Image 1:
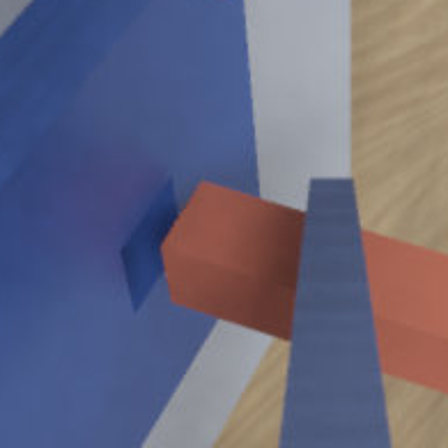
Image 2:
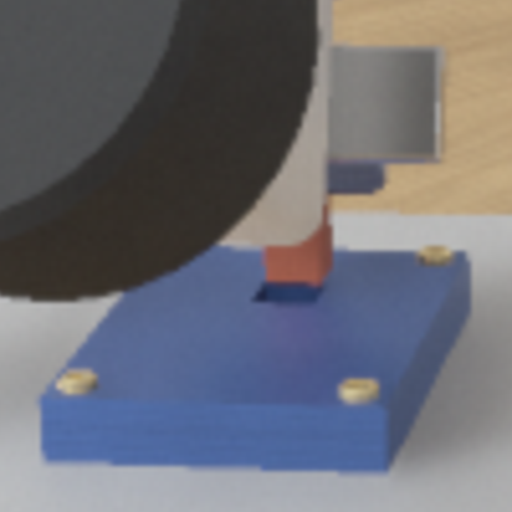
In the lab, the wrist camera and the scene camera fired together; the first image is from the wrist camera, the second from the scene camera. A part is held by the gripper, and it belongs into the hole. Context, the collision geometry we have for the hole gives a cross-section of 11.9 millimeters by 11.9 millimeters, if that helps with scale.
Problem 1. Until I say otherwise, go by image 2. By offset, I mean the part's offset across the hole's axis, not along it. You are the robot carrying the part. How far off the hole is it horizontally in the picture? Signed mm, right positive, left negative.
+2 mm
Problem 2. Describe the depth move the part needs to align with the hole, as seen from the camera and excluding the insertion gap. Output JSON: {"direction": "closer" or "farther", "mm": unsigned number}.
{"direction": "closer", "mm": 3}
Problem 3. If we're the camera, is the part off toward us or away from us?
away from us
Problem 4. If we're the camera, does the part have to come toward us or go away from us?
toward us
